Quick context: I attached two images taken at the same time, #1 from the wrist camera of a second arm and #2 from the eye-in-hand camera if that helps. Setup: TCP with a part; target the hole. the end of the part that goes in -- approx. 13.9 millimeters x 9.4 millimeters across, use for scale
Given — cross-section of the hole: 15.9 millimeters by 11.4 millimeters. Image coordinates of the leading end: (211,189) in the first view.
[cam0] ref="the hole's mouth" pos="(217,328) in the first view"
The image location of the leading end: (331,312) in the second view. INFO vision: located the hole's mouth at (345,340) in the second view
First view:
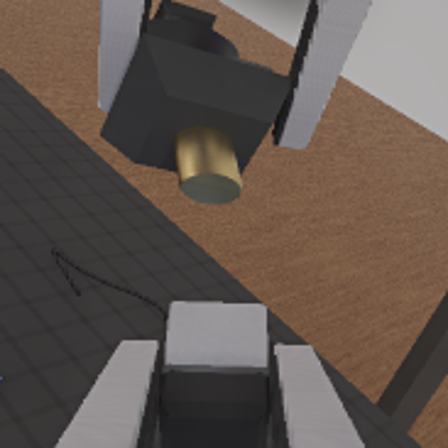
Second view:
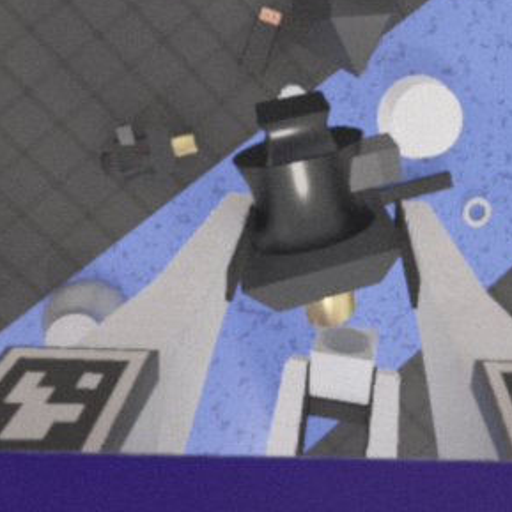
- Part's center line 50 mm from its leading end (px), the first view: (185,50)
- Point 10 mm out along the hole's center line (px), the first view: (218,292)
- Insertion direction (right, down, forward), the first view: [0.00, 0.58, -0.81]
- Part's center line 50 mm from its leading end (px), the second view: (299,147)
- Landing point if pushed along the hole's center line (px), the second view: (326,382)
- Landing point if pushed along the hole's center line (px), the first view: (207,260)
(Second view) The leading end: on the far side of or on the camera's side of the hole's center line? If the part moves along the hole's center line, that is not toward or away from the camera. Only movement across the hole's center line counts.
Camera's side
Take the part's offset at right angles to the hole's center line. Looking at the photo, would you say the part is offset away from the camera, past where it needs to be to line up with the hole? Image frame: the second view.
No
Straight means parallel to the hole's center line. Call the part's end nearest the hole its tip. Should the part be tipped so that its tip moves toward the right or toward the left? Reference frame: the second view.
Its tip should move toward the left.
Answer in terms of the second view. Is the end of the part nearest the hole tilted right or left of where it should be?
right
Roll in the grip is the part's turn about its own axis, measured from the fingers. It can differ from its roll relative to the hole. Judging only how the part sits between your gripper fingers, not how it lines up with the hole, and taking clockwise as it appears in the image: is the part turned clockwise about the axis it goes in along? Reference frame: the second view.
No
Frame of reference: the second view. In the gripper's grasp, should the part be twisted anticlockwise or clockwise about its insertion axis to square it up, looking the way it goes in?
Clockwise
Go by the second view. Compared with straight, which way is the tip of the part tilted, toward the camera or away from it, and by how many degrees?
Away from the camera, 9°
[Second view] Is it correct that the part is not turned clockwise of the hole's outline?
Yes
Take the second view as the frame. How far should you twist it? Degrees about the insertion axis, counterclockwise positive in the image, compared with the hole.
-22
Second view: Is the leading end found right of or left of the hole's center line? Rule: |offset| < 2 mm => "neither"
Left
